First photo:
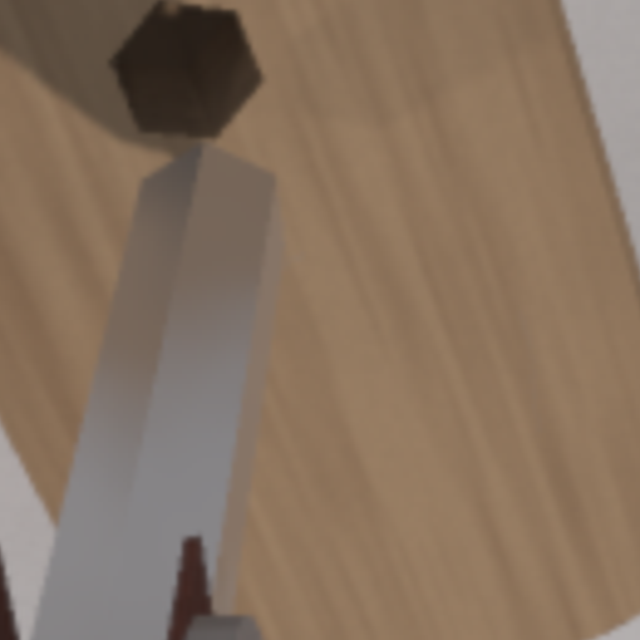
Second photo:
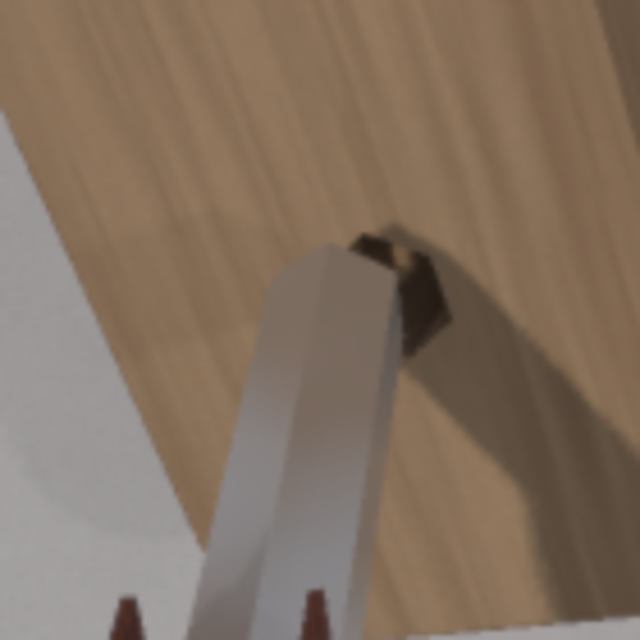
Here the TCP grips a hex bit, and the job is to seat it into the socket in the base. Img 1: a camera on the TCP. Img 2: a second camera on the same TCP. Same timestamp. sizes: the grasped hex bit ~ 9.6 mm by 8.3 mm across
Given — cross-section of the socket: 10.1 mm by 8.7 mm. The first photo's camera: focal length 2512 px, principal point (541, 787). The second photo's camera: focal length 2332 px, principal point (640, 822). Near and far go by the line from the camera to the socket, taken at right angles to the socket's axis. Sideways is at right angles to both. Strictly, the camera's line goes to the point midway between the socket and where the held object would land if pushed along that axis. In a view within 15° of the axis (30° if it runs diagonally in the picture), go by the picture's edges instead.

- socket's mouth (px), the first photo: (187, 71)
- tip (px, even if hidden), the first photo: (214, 208)
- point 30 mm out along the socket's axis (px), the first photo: (276, 291)
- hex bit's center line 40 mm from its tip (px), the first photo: (142, 586)
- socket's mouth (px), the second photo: (386, 296)
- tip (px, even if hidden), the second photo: (338, 303)
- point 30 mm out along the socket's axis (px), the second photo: (228, 524)
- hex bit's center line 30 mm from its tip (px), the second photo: (292, 552)
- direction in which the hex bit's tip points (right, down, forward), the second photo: [-0.01, -0.65, 0.76]
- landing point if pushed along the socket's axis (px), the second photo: (387, 236)
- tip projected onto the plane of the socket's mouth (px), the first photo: (188, 141)

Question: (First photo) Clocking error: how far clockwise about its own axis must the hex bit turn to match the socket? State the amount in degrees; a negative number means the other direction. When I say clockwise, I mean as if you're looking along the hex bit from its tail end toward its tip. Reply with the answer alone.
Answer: -14.0

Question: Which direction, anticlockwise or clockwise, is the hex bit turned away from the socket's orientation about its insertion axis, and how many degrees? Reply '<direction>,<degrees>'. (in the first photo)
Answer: clockwise,14.0

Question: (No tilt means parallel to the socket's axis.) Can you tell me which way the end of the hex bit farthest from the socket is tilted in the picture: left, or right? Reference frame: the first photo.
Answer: Left

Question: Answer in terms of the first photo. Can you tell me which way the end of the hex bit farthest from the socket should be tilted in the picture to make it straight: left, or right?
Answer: Right

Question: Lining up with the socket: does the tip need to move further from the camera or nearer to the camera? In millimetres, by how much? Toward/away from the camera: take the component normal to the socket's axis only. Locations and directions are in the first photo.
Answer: nearer, 4.5 mm

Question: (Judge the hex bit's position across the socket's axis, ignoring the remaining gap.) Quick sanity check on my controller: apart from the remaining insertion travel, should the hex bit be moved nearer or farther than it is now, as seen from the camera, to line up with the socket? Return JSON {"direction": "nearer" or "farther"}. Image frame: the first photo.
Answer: {"direction": "nearer"}

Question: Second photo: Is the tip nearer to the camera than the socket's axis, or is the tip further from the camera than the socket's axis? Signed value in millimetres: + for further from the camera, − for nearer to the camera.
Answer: -4.1

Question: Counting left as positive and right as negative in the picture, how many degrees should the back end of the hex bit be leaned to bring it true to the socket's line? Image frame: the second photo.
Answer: 11.8°

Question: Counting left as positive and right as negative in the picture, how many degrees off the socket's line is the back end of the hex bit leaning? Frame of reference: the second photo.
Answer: -11.8°
